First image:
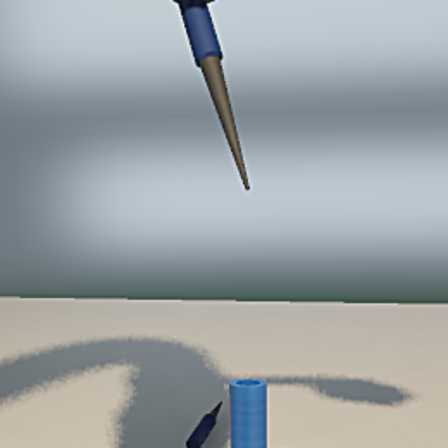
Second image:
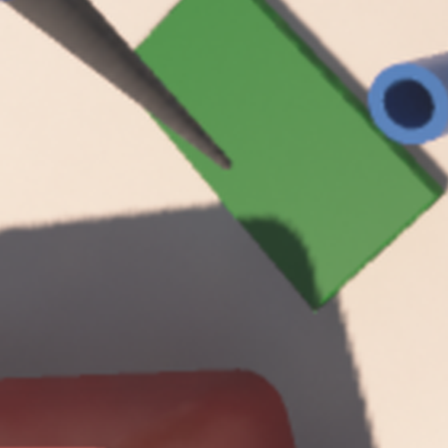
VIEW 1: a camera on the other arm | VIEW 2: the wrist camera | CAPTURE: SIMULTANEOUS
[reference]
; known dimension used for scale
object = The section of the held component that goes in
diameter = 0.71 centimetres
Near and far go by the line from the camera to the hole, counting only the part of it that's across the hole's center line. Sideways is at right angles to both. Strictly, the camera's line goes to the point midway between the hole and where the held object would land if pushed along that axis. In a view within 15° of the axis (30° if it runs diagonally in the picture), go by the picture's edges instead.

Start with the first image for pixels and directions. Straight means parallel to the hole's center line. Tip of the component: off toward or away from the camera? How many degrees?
Toward, 28.3°

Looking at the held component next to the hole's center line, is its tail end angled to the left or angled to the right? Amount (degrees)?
Left, 14.6°

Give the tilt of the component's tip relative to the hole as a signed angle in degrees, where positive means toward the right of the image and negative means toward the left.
+14.6°

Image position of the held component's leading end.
(247, 189)

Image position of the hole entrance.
(248, 382)

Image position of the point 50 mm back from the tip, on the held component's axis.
(207, 55)

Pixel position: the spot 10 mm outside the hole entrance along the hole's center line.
(247, 352)

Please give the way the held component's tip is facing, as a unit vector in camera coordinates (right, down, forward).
[0.24, 0.91, -0.33]

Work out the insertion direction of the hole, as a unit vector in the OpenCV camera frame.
[0.02, 0.99, 0.16]

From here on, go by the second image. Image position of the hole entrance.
(408, 103)

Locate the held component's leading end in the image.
(226, 164)

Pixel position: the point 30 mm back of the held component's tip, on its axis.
(99, 45)

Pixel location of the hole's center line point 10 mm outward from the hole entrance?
(384, 111)

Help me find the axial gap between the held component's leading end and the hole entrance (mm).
61.6 mm

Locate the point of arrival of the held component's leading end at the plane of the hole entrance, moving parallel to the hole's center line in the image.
(410, 107)

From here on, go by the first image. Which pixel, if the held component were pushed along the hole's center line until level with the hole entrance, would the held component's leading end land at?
(249, 383)

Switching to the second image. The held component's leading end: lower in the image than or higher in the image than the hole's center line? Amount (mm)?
Lower, 0.6 mm
